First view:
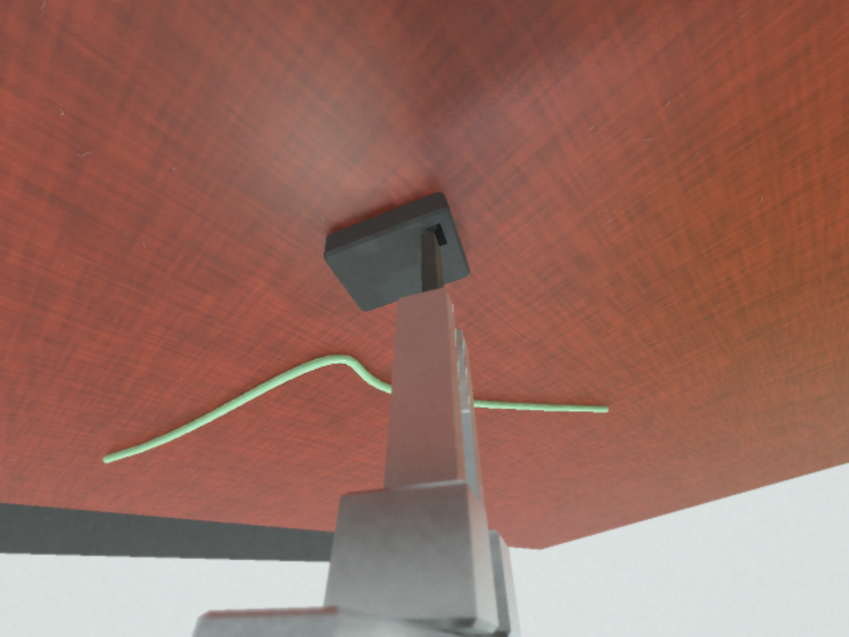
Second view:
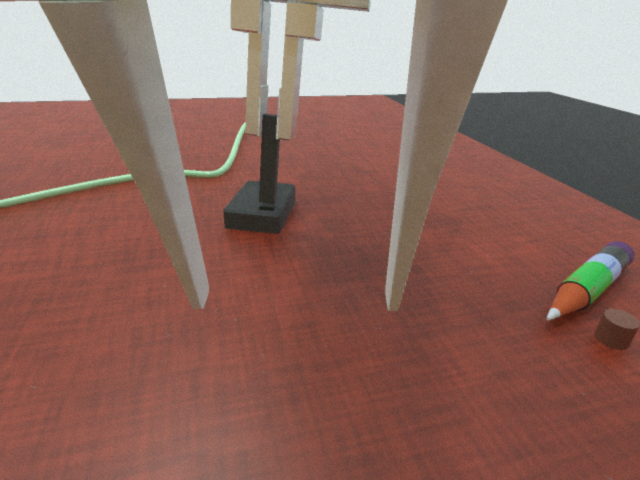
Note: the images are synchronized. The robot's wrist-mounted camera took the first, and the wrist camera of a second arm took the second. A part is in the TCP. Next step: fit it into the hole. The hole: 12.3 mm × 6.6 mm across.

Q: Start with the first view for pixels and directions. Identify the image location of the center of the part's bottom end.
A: (431, 243)
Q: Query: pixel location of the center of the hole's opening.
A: (437, 236)
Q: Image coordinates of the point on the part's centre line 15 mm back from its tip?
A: (432, 263)
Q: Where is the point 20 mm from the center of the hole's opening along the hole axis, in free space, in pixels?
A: (444, 262)
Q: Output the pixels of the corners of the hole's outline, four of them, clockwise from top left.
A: (426, 228), (440, 223), (447, 243), (434, 248)
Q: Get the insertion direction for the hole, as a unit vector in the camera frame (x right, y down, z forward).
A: [-0.12, -0.73, 0.68]
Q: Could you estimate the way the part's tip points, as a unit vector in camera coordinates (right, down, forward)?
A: [-0.02, -0.72, 0.69]
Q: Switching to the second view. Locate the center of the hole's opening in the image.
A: (266, 208)
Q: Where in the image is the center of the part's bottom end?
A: (267, 202)
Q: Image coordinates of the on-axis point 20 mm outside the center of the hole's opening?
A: (265, 184)
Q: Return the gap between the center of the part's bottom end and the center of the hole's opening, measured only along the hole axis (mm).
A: 4
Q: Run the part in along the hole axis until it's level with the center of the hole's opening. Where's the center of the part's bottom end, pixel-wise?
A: (267, 206)
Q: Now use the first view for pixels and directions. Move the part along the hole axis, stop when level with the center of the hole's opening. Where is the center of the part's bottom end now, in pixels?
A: (430, 239)
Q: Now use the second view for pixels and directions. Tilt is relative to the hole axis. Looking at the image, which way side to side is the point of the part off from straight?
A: Left
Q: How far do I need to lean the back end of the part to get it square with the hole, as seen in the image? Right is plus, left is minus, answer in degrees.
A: -4°
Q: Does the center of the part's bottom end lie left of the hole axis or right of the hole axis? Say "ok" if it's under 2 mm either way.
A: ok
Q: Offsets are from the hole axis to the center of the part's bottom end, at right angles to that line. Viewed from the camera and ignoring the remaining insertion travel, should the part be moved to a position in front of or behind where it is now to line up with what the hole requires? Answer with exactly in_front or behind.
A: in_front
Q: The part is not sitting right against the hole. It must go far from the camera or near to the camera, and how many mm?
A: Near to the camera, by 4 mm.
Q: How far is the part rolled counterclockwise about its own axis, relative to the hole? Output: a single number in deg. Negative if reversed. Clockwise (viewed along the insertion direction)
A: -2
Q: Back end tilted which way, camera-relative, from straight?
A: Away from the camera.
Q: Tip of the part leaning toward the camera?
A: Yes
